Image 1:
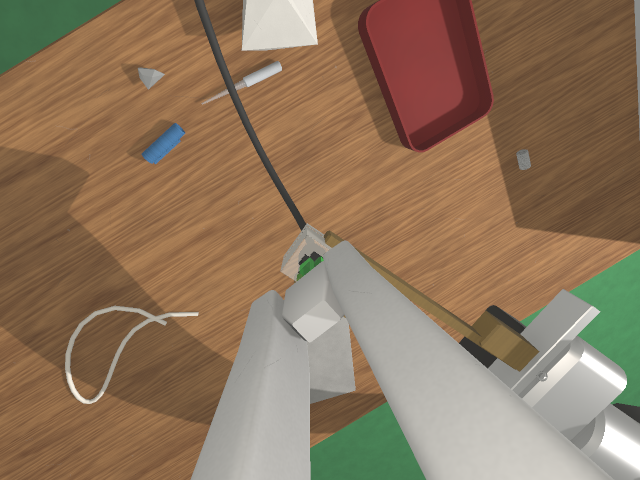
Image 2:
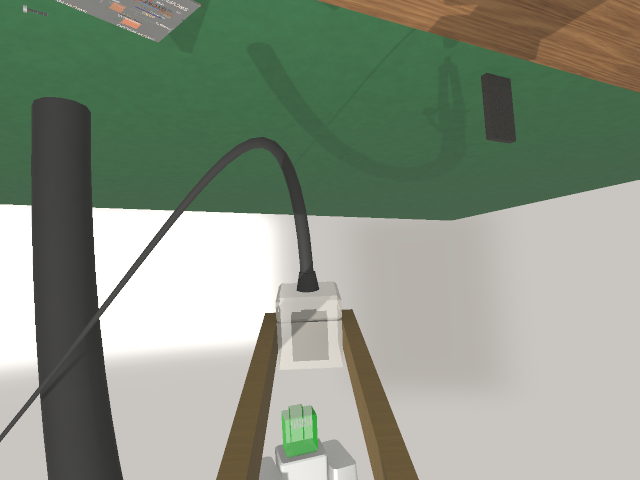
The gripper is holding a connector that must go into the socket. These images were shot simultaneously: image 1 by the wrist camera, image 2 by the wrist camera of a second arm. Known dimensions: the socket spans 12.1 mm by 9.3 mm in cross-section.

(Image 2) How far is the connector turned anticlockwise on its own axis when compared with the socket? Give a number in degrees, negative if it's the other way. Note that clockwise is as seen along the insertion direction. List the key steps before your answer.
Across its tip, its midline runs from (283, 415) to (314, 409)
Matched to the socket, that would run from (282, 413) to (314, 411)
So it's rolled about 15° clockwise
So: -15
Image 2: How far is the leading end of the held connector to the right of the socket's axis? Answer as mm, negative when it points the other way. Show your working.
Tip at (298, 412), socket at (310, 356)
Gap along the axis ≈ 22.6 mm
Pushed straight in, it lands at (295, 353)
Its miss has a component of 14.8 px to the left
Scale that way ≈ 2.86 px/mm
Offset = 14.8 / 2.86 = 5.2 mm
So: -5.2
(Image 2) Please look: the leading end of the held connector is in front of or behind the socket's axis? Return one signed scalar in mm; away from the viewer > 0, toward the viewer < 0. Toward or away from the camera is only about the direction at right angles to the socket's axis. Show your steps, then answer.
Image 2: tip at (298, 412), socket at (310, 356)
Image 1: tip at (314, 271), socket at (312, 266)
Let g be the gap along the axis, d the offset away from image 2's camera, and s the offset to the right in image 2
s ≈ -5.2 mm
In image 2 it looks 19.5 mm out along the axis: 0.91 g - 0.41 d - 0.01 s = 19.5
In image 1 it looks 0.8 mm across the axis (right is positive): -0.8 d - 0.61 s = 0.8
Solving: g = 22.7 mm, d = 3.0 mm
So: 3.0
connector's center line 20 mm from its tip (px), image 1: (315, 293)
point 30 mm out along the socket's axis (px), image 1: (312, 294)
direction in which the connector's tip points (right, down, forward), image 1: [-0.03, -0.27, 0.96]
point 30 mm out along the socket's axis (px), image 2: (314, 434)
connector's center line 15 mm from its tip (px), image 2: (300, 449)
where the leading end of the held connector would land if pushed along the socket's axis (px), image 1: (313, 253)
